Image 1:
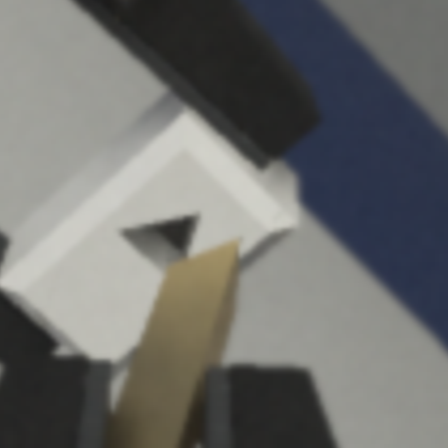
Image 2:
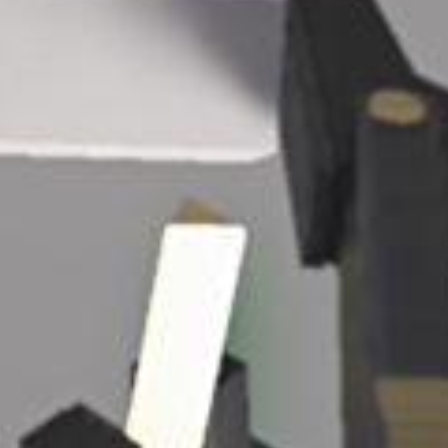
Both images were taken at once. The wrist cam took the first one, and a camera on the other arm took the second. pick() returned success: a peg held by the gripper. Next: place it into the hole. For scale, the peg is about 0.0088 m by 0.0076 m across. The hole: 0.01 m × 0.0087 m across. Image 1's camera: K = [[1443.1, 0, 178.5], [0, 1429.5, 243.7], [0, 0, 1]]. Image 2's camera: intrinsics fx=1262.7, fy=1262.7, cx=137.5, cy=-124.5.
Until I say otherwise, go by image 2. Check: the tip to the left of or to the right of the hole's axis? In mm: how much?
right, 5.8 mm
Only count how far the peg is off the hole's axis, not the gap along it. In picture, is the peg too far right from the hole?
Yes
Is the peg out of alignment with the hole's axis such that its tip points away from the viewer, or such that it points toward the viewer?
away
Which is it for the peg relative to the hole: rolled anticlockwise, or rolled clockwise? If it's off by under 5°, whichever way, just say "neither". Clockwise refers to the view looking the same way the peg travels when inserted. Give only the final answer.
anticlockwise
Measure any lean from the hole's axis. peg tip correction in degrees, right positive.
-8
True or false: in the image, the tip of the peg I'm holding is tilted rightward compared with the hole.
True
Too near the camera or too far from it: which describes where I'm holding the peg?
Too far from it.
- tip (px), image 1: (214, 270)
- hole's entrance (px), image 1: (164, 244)
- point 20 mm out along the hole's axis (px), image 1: (154, 323)
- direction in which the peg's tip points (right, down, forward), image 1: [0.17, -0.46, 0.87]
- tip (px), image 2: (199, 216)
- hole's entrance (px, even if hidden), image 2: (150, 126)
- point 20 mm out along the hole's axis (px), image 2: (143, 291)
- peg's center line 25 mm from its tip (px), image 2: (160, 412)
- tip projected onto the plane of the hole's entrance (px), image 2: (204, 118)
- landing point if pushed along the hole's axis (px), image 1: (217, 226)
